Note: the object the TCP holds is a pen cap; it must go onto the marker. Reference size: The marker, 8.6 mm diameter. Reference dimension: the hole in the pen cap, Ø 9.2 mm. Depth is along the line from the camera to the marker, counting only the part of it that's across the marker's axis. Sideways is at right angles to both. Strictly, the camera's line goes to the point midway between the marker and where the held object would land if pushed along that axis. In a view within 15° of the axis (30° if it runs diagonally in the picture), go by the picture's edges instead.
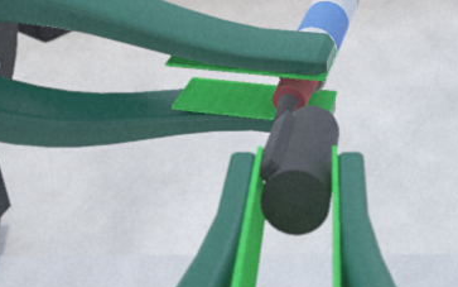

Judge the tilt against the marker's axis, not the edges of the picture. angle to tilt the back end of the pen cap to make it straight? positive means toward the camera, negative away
-18°
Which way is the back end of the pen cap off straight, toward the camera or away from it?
Toward the camera, by 18°.
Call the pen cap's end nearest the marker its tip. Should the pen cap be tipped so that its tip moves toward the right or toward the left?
Its tip should move toward the right.
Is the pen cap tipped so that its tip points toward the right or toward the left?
Its tip points toward the left.
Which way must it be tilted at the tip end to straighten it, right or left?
right
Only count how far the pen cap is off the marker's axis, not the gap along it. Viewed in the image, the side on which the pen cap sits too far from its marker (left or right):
Right
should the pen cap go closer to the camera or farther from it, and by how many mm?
farther from the camera, 7.6 mm
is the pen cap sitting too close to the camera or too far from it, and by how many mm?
too close to the camera, 7.6 mm
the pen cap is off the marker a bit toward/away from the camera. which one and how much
toward, 7.6 mm
